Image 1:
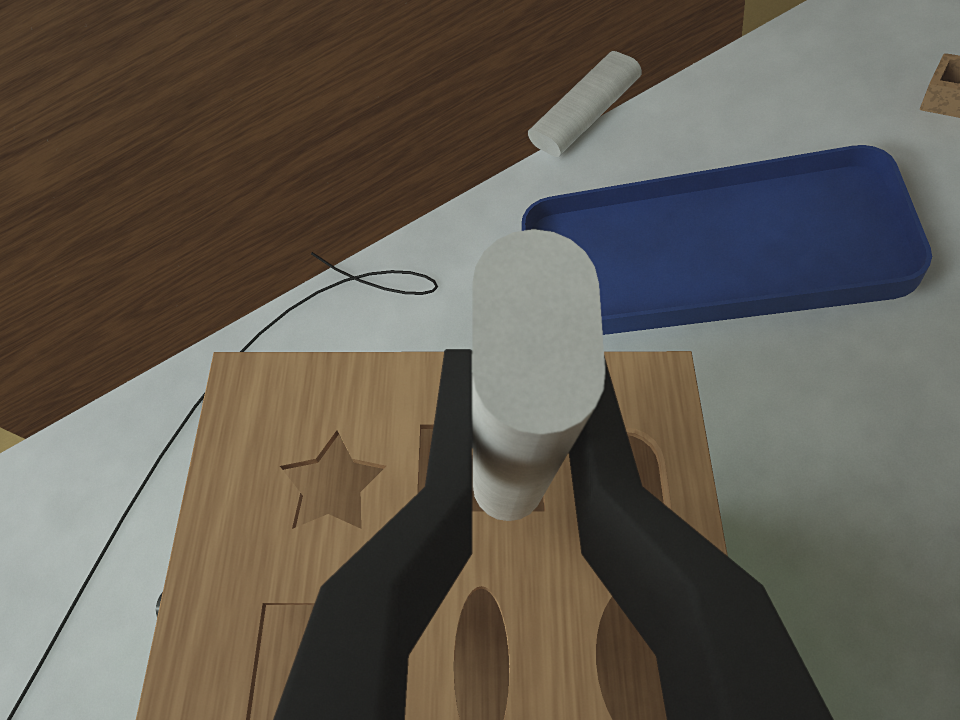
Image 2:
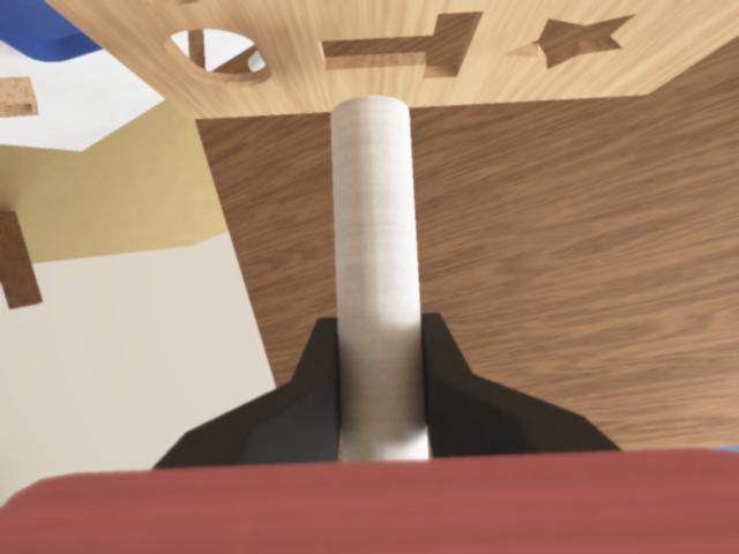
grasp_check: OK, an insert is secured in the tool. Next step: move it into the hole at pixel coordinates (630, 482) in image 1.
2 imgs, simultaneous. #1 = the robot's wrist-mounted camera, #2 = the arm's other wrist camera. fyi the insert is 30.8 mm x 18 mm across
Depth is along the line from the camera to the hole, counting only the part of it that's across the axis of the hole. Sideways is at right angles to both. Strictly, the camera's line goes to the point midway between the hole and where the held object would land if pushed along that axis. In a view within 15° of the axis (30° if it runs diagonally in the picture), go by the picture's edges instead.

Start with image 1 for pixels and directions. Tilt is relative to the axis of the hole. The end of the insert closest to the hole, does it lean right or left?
It leans left.

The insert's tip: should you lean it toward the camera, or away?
toward

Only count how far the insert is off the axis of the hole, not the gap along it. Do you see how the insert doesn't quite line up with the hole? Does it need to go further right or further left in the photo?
It needs to go further right.

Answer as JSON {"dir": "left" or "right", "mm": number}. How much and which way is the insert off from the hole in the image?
{"dir": "left", "mm": 32.7}

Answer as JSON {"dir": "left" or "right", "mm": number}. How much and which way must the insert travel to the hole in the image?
{"dir": "right", "mm": 32.7}
